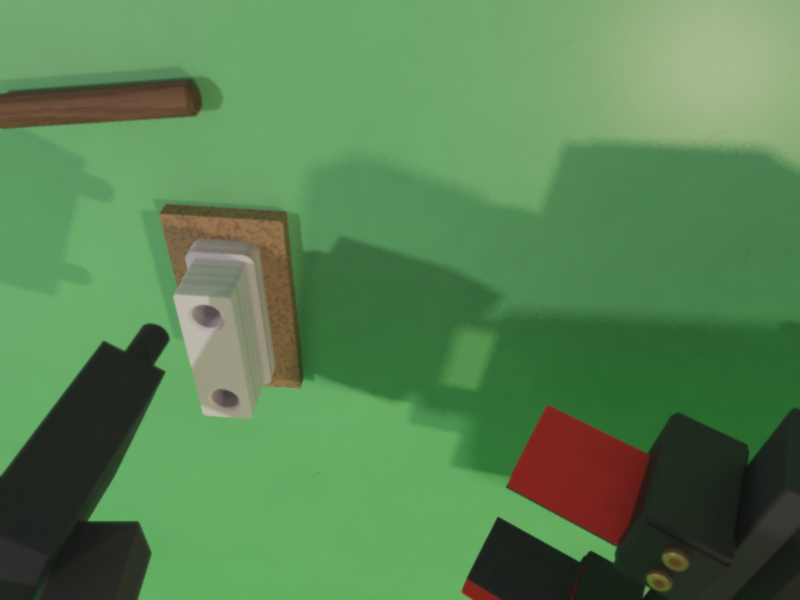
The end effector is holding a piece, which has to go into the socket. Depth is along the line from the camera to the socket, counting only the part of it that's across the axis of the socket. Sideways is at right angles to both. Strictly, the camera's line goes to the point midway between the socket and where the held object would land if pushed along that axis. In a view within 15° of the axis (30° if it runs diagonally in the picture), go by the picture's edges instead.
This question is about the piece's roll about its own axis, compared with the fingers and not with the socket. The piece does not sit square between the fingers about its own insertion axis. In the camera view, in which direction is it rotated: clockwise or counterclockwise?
Clockwise
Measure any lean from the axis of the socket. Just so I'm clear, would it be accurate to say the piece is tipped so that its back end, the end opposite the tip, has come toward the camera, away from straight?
No
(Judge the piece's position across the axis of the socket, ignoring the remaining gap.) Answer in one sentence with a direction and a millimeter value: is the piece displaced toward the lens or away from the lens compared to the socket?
It is displaced 3.1 mm toward the lens.
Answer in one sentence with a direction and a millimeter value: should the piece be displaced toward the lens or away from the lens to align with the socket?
It should be displaced 3.1 mm away from the lens.
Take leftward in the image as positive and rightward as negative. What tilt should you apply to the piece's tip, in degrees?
5°
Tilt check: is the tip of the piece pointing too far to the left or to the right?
right
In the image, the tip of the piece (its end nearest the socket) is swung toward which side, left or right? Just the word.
right
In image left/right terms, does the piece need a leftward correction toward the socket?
No
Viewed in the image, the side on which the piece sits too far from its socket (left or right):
Left
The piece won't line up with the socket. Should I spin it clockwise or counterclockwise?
Spin it 28° counterclockwise.
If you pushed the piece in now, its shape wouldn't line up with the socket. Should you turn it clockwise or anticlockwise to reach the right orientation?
Turn it anticlockwise.
